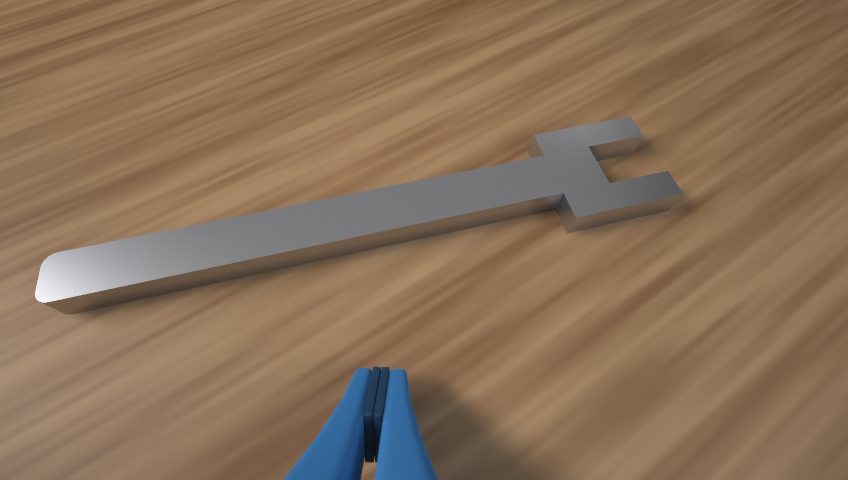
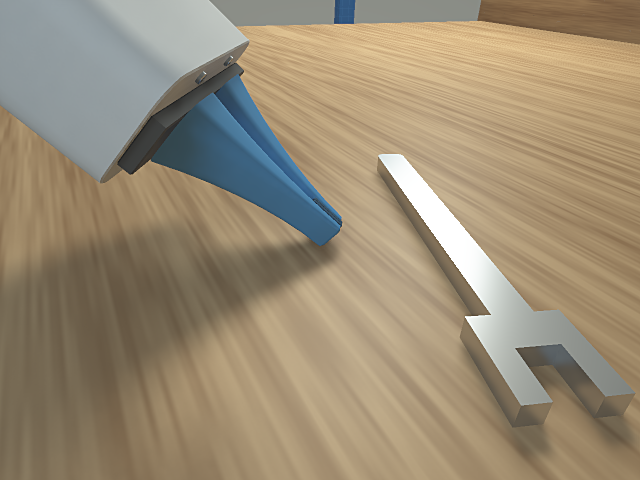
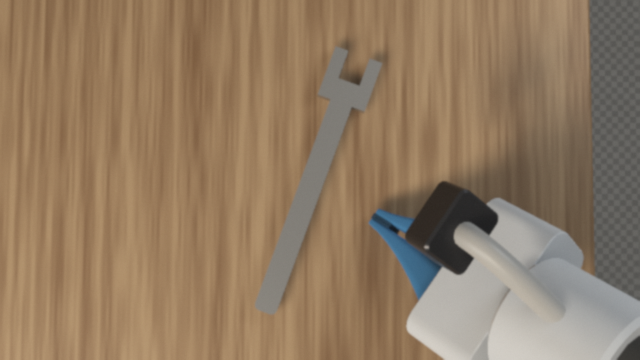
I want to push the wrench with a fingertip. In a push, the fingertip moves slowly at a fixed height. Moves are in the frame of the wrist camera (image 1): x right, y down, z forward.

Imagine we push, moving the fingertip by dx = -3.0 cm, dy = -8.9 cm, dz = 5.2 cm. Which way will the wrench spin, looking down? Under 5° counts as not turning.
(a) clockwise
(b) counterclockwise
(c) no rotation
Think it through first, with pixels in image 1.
The push goes from (381, 388) to (316, 102).
In image 1, it goes mostly up.
The center of mass is at (403, 213).
The push's line passes left of the center of mass.
Pushing up, left of the center of mass, turns it clockwise.
Answer: a
